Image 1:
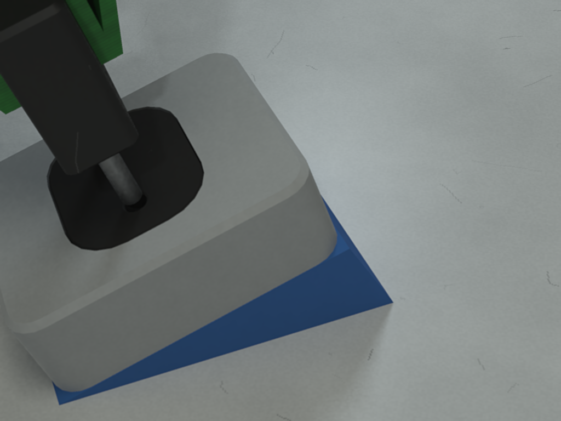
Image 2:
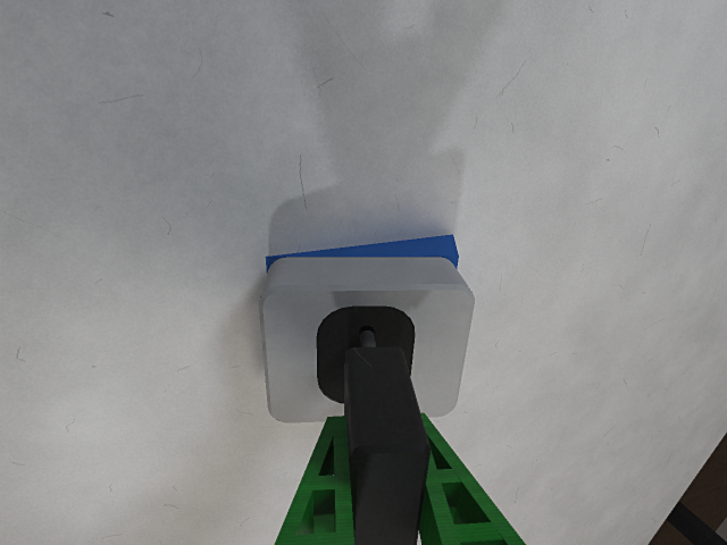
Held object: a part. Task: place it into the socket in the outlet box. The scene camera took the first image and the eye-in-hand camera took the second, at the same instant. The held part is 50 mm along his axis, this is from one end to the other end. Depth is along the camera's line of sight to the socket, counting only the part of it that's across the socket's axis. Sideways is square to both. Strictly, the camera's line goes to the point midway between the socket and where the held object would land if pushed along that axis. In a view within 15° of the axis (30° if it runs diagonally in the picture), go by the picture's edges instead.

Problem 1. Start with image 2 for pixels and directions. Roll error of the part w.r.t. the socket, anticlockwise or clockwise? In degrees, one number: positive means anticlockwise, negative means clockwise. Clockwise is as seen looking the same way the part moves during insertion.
0
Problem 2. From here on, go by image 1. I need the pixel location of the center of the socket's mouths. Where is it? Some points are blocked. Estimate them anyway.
(122, 174)
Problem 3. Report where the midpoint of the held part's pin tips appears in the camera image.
(120, 171)
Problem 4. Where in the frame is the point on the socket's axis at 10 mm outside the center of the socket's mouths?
(102, 140)
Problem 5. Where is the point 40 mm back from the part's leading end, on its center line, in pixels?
(29, 19)
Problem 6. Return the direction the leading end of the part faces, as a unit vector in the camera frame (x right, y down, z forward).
[0.31, 0.65, 0.69]
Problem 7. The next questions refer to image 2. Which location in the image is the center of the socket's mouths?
(365, 357)
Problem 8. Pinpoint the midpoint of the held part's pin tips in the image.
(365, 360)
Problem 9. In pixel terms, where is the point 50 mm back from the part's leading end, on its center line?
(386, 513)
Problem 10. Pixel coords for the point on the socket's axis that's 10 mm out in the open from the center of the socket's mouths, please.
(368, 378)
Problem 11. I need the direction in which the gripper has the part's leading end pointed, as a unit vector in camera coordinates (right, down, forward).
[-0.08, -0.43, 0.90]
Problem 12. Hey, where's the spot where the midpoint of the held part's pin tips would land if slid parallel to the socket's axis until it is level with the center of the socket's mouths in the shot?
(365, 358)
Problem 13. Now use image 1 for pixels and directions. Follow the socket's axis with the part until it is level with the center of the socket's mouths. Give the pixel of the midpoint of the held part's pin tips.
(122, 175)
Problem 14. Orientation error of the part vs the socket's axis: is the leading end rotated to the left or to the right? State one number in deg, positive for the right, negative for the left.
0
